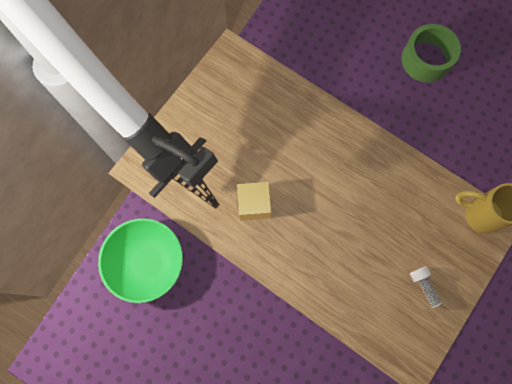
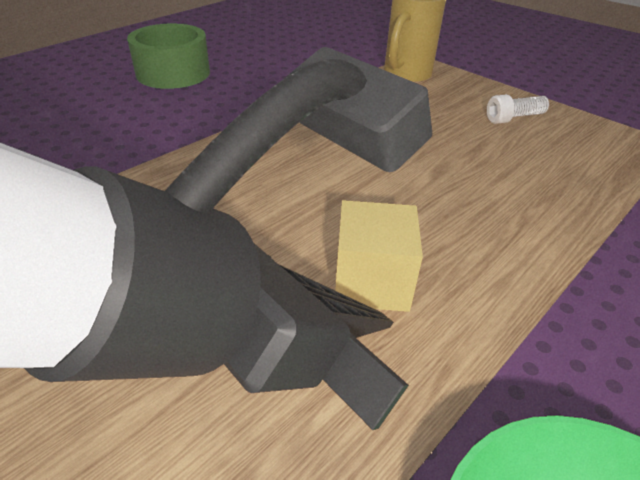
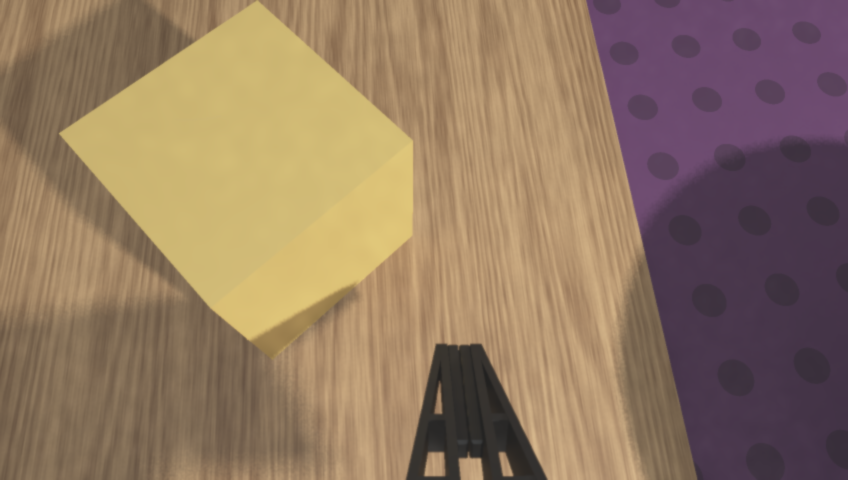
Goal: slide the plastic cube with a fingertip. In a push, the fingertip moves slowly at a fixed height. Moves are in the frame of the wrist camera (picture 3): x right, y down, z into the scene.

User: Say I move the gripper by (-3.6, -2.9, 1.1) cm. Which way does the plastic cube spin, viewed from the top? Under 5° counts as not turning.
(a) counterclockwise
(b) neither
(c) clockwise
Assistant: b

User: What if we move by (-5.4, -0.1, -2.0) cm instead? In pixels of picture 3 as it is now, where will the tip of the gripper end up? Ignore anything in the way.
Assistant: (175, 367)

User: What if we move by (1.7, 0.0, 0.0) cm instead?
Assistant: (534, 351)
